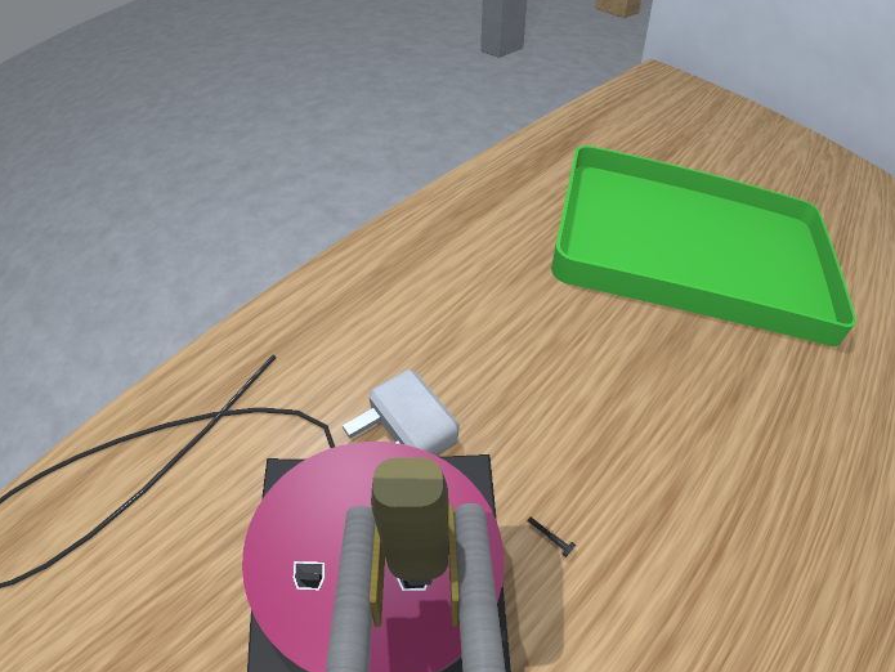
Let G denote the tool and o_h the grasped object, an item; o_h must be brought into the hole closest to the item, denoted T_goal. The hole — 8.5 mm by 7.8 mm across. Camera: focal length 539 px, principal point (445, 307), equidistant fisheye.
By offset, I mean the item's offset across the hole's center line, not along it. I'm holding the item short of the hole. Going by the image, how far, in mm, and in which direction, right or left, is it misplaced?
2.6 mm, right

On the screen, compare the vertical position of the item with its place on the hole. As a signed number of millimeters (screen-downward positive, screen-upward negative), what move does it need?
-3.0 mm

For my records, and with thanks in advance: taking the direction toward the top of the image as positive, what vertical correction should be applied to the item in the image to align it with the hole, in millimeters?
+3.0 mm

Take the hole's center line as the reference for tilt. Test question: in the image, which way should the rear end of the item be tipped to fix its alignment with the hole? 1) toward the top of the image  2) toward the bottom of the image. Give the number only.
2

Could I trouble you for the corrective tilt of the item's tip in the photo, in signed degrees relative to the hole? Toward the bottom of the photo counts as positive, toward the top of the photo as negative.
-5°
